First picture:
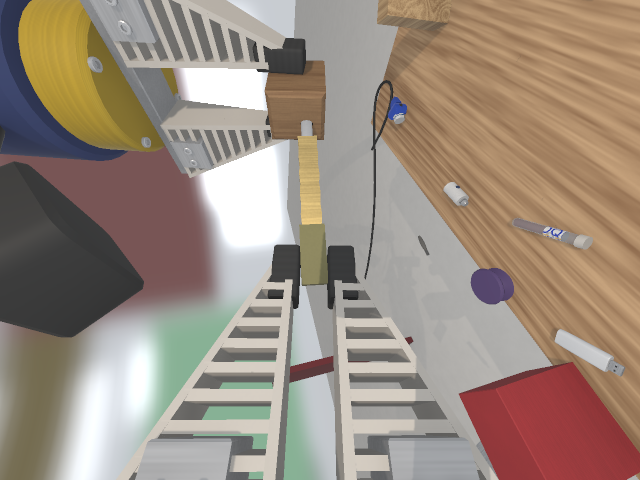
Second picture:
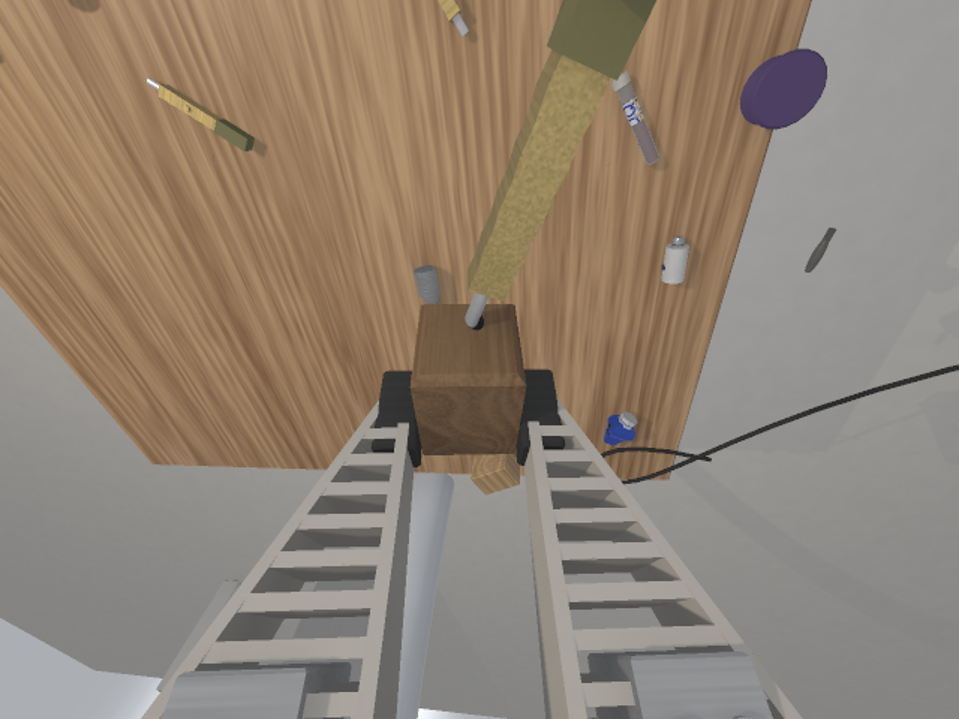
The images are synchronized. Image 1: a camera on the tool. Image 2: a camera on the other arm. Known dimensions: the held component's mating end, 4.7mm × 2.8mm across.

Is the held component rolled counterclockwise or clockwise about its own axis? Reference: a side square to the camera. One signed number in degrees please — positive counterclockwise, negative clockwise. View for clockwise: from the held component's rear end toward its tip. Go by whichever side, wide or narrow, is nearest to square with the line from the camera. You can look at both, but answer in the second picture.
15
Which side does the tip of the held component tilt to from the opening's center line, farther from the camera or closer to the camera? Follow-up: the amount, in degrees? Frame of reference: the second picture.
Closer, 4°
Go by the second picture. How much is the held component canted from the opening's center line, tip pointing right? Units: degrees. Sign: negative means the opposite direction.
-18
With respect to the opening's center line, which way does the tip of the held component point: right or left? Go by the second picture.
Left
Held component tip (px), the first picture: (306, 122)
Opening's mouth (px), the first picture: (306, 124)
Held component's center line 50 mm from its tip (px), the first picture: (312, 235)
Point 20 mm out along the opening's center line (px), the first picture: (305, 154)
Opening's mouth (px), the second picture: (476, 321)
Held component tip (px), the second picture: (471, 320)
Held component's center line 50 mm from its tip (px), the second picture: (592, 33)
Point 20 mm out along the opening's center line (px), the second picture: (477, 238)
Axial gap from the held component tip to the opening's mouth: 1 mm
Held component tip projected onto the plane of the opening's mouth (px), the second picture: (471, 322)
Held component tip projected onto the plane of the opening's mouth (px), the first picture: (306, 121)
